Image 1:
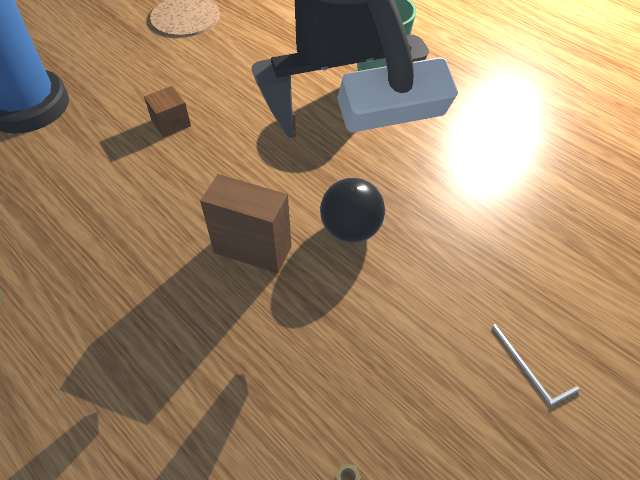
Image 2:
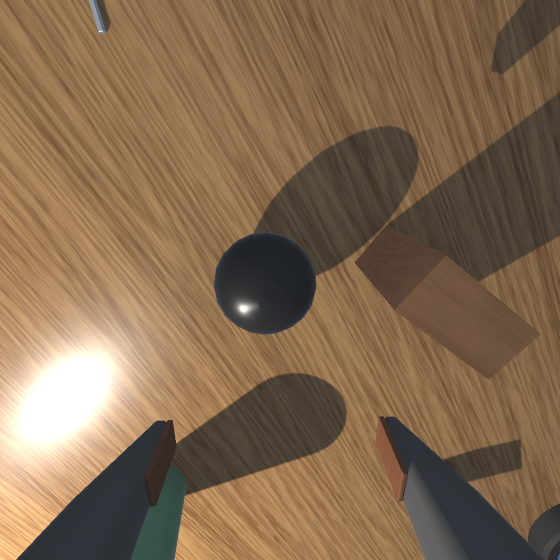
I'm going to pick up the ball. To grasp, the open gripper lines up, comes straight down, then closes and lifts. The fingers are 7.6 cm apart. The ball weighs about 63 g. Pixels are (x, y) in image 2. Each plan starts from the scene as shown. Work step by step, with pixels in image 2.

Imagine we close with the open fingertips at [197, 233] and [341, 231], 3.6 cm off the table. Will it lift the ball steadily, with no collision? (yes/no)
Way in: clear.
The fingers overlap it by 0.9 cm from their tips.
They only catch its edge, so the first finger pushes it aside.
Answer: no

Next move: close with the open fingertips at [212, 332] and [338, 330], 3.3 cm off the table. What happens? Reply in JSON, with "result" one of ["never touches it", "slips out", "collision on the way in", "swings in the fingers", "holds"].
Way in: clear.
The fingers overlap it by 1.5 cm from their tips.
They meet a corner or a slope.
That's too steep for friction to hold.
Answer: {"result": "slips out"}
